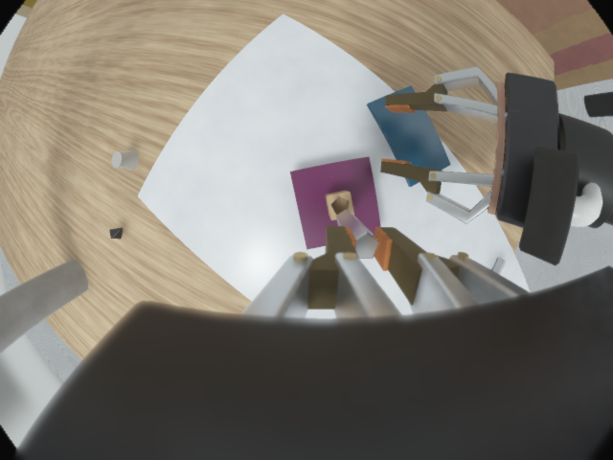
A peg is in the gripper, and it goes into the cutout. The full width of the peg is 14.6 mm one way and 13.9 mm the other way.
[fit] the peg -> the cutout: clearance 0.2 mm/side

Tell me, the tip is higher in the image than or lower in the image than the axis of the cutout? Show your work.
Tip at (345, 219), cutout at (340, 205)
Gap along the axis ≈ 18.7 mm
Pushed straight in, it lands at (342, 215)
Its miss has a component of 9.2 px down in the image
Scale that way ≈ 1.23 px/mm
Offset = 9.2 / 1.23 = 7.5 mm
Final answer: Lower
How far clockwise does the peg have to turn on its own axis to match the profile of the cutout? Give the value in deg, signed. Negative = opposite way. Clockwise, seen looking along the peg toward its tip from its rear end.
-13
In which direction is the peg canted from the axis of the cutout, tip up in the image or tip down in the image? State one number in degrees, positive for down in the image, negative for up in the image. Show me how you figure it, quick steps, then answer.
Tip at (345, 219)
50 mm back along its center line: (360, 239)
If it were straight, that would be at (359, 236)
The difference has a component of 3.4 px down in the image
At about 1.89 px/mm, that's 3.4 / 1.89 = 1.8 mm
Its rear end leans asin(1.8 / 50) = 2° that way, so its tip points up in the image
Final answer: -2
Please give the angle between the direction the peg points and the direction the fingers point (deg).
3°
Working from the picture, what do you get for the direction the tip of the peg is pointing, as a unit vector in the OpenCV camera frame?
[0.01, -0.26, 0.97]
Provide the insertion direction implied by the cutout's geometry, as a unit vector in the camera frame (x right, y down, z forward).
[0.02, -0.22, 0.97]
